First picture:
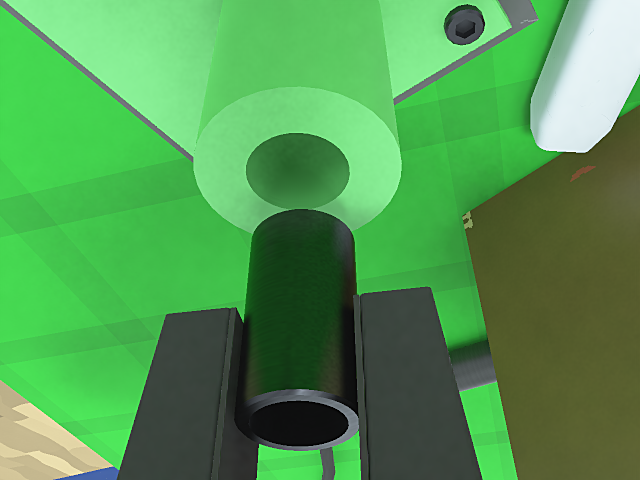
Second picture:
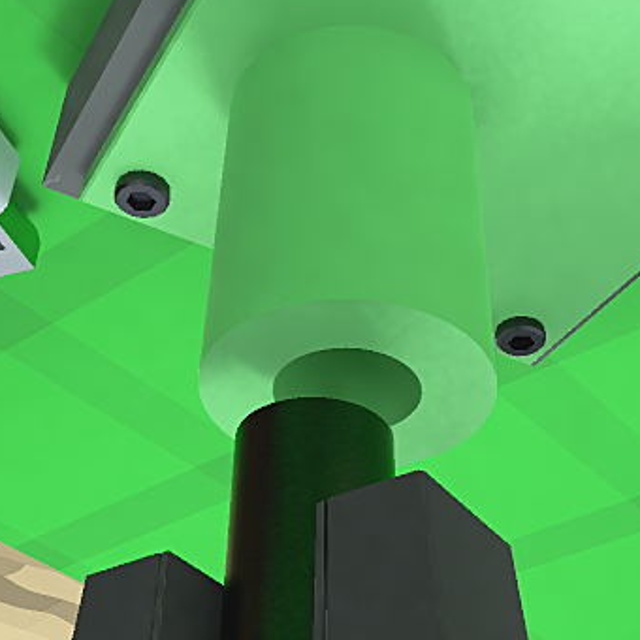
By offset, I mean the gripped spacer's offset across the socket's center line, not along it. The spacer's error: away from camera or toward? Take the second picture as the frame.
Toward the camera.
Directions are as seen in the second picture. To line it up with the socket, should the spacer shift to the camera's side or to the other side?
the other side
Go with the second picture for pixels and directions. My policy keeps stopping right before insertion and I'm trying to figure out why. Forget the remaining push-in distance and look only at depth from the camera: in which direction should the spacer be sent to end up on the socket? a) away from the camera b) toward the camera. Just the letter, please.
a
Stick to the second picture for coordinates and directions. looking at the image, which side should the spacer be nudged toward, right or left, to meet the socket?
right
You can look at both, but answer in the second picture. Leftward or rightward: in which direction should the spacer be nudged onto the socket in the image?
Rightward
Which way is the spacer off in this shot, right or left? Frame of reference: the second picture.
It's off to the left.
